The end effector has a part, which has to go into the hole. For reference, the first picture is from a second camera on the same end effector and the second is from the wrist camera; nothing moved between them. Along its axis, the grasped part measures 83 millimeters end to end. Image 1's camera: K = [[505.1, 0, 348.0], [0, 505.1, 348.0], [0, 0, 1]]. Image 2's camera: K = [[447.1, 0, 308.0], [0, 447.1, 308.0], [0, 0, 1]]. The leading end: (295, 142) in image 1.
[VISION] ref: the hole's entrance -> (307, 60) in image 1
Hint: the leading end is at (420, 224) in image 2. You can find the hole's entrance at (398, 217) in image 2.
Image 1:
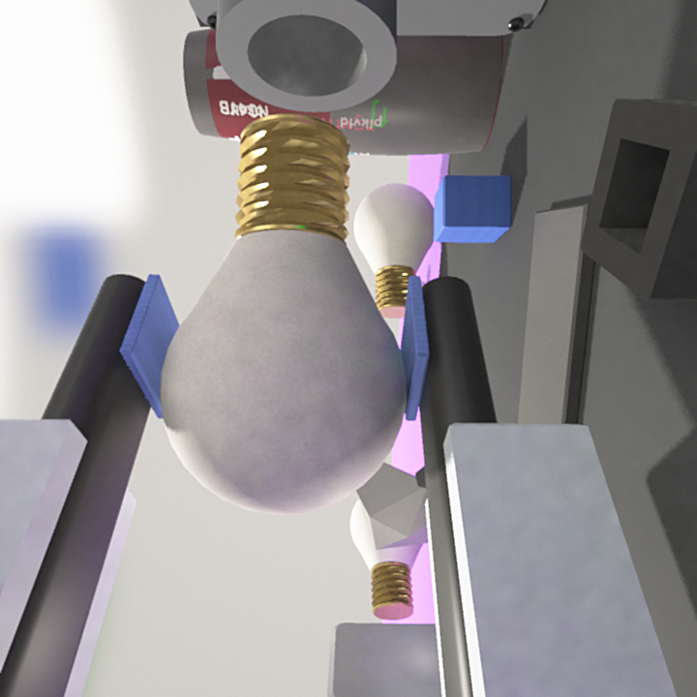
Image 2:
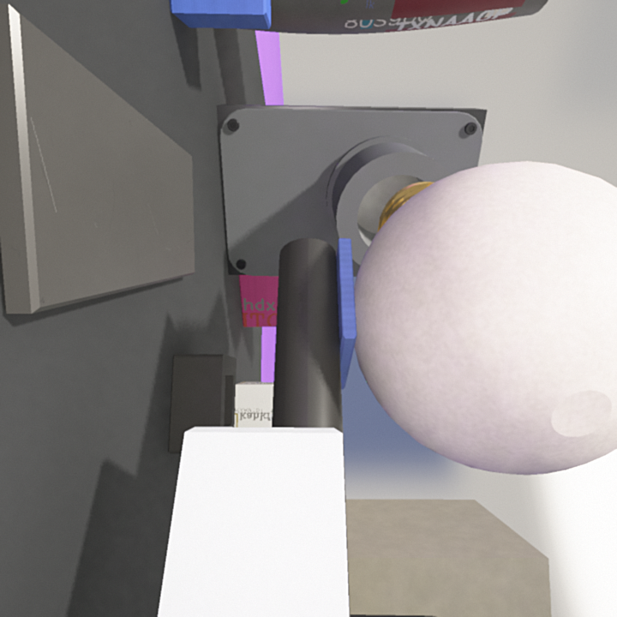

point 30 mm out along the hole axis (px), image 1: (304, 183)
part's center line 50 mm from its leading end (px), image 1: (288, 355)
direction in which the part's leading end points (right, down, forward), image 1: [0.02, -0.99, 0.12]
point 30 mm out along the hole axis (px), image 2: (419, 246)
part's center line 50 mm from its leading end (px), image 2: (483, 299)
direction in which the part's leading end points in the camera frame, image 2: [-0.02, -0.45, 0.89]
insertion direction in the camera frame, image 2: [-0.01, -0.44, 0.90]
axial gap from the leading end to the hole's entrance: 18.6 mm
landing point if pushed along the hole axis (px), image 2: (407, 209)
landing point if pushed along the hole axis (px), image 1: (297, 68)
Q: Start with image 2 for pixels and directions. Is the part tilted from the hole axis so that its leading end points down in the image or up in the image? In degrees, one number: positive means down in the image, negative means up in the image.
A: -0.5
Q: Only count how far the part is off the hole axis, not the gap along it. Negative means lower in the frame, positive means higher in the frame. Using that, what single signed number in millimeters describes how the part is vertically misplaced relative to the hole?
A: +2.8 mm
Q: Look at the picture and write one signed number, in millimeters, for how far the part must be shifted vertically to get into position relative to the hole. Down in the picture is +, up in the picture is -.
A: +2.8 mm
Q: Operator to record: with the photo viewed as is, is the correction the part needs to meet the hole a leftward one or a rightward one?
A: Leftward
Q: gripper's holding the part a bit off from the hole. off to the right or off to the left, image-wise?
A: to the right
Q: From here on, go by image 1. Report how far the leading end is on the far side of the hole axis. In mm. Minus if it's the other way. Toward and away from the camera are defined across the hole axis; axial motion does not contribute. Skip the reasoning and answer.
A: +3.1
